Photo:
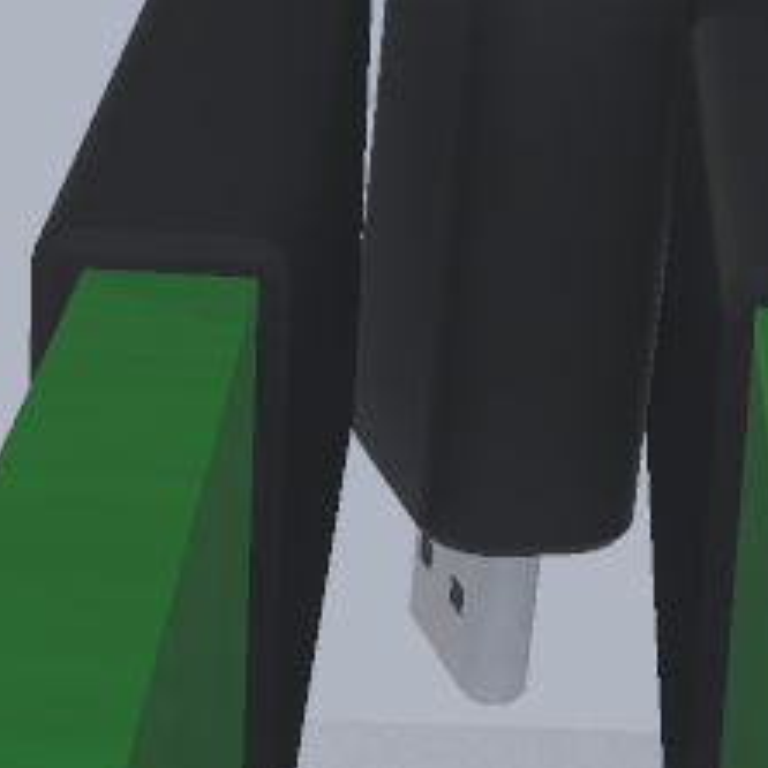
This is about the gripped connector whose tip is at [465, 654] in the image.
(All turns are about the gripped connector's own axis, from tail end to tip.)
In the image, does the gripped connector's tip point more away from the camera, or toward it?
Away

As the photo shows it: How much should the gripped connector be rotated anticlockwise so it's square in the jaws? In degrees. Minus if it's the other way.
-20
